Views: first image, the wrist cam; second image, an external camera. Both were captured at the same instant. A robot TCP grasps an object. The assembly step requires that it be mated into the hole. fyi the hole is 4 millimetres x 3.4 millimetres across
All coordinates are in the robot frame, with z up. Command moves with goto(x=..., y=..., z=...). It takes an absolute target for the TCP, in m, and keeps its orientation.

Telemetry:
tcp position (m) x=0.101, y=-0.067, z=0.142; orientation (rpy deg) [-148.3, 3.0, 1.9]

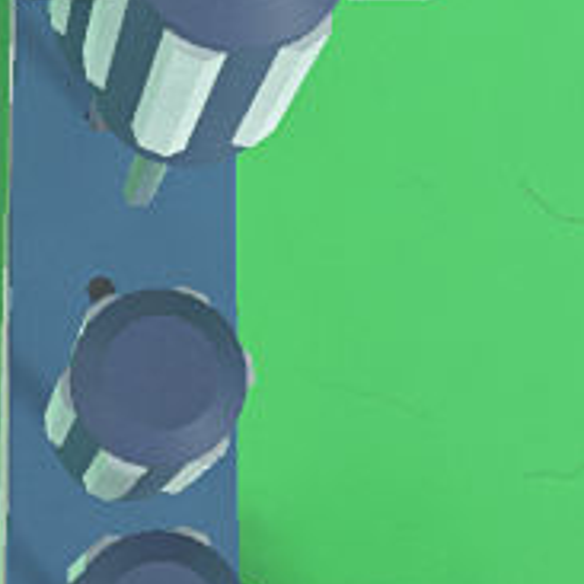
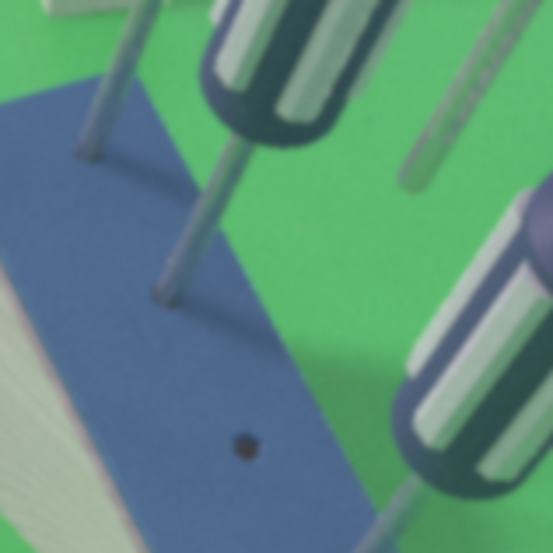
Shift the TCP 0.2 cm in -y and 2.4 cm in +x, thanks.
goto(x=0.125, y=-0.069, z=0.142)
